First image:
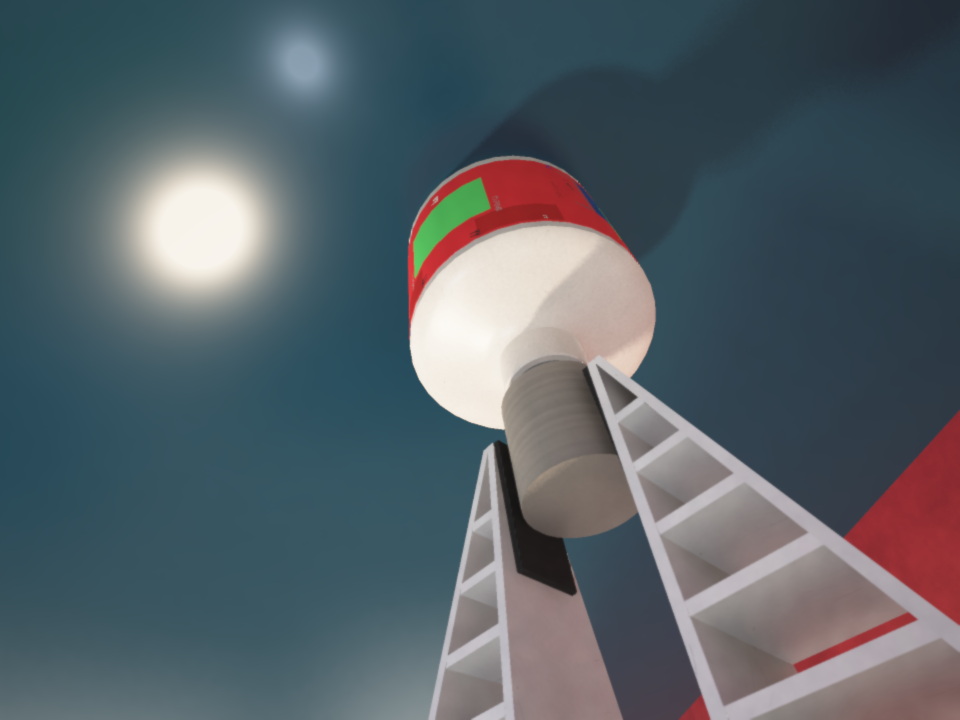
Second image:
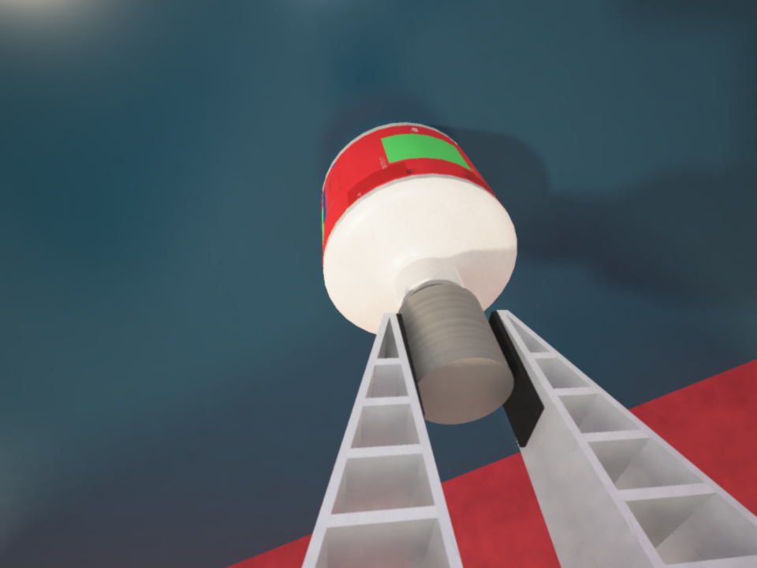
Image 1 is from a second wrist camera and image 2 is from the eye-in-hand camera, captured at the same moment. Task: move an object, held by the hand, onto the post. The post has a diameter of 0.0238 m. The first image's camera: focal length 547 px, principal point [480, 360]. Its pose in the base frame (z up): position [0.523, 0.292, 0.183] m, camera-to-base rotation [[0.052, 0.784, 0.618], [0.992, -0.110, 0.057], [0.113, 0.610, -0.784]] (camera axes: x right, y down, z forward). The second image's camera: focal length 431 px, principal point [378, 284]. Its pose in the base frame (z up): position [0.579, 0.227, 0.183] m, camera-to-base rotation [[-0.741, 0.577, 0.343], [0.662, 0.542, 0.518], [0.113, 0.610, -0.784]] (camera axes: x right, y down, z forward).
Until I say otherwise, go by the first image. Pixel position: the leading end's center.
[555, 402]
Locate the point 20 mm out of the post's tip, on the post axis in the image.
[568, 445]
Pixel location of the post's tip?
[550, 389]
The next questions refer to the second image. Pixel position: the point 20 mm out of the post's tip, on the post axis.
[448, 350]
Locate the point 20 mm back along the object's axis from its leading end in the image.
[453, 364]
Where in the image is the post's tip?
[433, 306]
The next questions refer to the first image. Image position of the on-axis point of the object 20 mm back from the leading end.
[574, 462]
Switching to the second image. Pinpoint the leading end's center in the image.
[438, 317]
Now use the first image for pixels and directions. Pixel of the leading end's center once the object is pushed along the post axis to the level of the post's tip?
[550, 388]
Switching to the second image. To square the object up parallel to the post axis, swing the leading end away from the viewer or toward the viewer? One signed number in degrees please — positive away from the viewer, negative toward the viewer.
0.0
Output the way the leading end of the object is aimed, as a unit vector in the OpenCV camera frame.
[-0.11, -0.61, 0.78]
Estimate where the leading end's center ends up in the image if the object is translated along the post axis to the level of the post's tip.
[434, 306]
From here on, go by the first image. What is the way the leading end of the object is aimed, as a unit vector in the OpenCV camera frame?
[-0.11, -0.61, 0.78]
